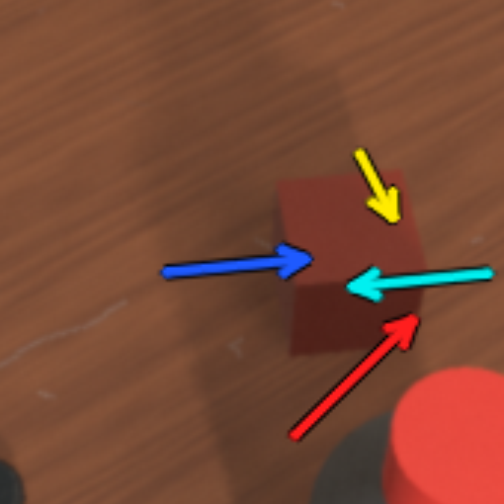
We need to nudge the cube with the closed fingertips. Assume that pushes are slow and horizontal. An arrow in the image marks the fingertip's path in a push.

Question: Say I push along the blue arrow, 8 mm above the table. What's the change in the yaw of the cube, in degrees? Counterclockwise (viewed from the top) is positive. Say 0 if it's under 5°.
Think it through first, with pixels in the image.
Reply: The push goes from (166, 272) to (305, 258).
In the image, it goes mostly right.
The center of mass is at (345, 263). Projected to the push's height, it's at (342, 283).
The push's line passes above the center of mass.
Pushing right, above the center of mass, turns it clockwise.
Answer: -20
